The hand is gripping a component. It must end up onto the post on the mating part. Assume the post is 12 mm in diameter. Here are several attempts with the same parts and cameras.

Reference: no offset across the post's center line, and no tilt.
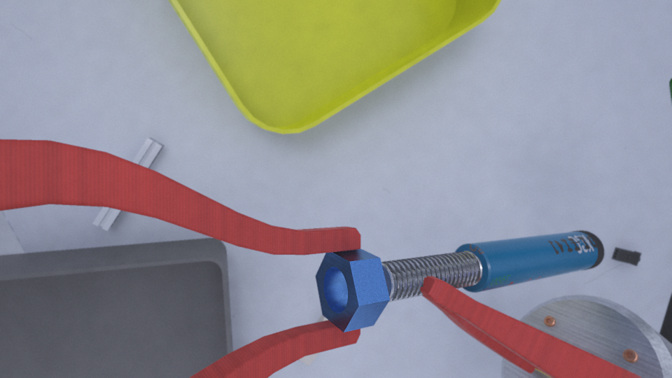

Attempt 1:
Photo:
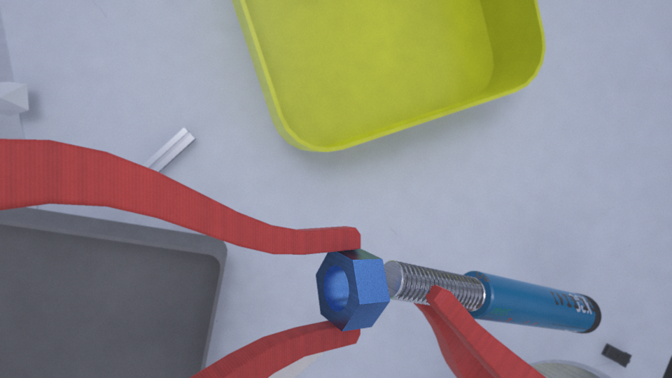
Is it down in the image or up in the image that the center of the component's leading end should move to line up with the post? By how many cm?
Up, 0.3 cm

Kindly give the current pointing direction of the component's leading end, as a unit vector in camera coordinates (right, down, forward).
[0.83, 0.07, 0.55]

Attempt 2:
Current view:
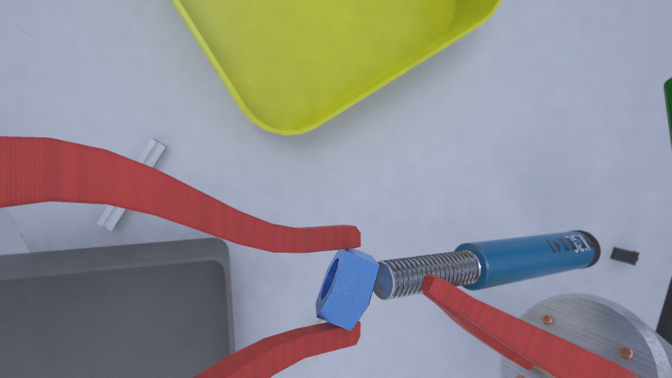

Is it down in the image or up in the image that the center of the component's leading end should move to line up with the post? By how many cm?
Up, 0.2 cm

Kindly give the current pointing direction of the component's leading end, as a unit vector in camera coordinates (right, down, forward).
[0.91, 0.40, 0.09]

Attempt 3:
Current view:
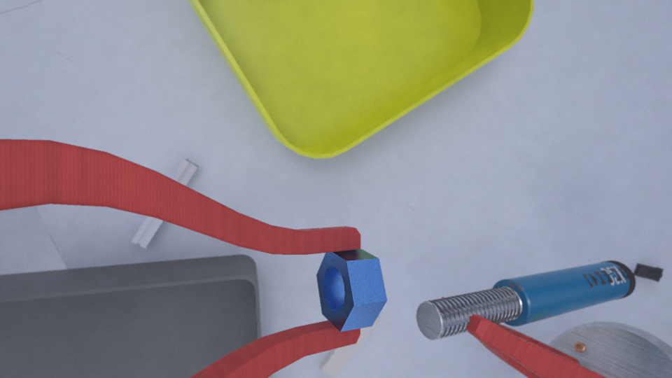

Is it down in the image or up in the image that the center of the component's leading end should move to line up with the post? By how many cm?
Down, 1.3 cm

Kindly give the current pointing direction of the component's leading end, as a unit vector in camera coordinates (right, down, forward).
[0.88, 0.01, 0.47]
